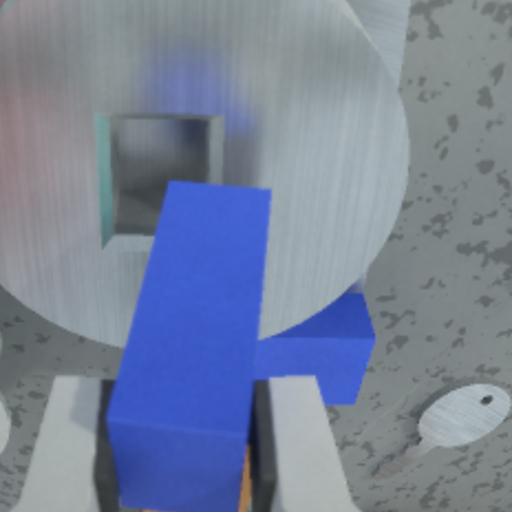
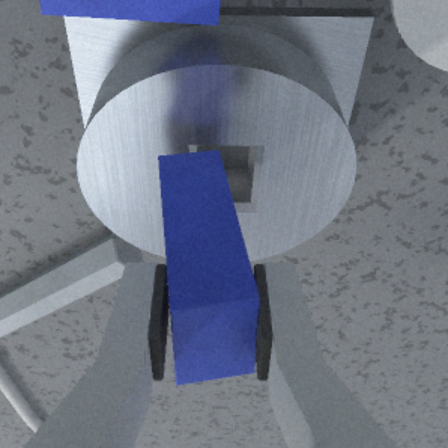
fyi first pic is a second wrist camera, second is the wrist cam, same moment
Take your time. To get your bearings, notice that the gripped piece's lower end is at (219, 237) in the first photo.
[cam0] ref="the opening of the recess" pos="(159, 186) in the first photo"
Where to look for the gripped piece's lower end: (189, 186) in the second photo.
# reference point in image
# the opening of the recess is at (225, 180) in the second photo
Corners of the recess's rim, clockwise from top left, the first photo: (107, 124), (211, 125), (207, 243), (112, 241)
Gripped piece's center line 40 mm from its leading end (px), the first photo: (181, 455)
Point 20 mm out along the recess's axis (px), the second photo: (227, 241)
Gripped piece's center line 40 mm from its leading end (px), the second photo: (213, 329)
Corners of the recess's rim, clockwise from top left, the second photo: (196, 150), (256, 151), (251, 208), (196, 207)
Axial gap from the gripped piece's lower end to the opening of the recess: 6.9 mm
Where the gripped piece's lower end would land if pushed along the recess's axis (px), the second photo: (190, 167)
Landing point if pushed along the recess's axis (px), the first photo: (217, 213)
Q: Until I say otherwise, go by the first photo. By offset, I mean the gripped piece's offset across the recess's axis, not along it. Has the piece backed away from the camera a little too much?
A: Yes
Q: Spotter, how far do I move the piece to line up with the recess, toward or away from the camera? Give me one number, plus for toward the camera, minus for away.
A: +5.3 mm
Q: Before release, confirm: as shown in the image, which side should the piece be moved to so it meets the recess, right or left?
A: Left
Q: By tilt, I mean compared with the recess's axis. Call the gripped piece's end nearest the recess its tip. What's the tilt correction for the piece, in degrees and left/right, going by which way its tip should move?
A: 9° left
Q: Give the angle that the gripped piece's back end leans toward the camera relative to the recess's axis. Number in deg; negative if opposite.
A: -6
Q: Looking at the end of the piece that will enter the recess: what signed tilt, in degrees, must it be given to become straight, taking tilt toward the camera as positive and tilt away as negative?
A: -6°
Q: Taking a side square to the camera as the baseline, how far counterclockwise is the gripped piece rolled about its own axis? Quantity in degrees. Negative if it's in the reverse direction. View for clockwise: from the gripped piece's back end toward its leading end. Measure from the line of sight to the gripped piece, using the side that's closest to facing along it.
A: 6
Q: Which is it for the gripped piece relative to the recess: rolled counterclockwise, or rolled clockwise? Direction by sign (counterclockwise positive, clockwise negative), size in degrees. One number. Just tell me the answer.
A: 1
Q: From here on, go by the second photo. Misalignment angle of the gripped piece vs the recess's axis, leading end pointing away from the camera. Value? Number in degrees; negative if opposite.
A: 6
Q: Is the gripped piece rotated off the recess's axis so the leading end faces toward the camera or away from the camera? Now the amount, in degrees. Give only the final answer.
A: Away, 6 deg
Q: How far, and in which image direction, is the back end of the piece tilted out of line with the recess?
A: 8° to the right
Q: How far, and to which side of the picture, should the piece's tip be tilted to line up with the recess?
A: 8° to the right
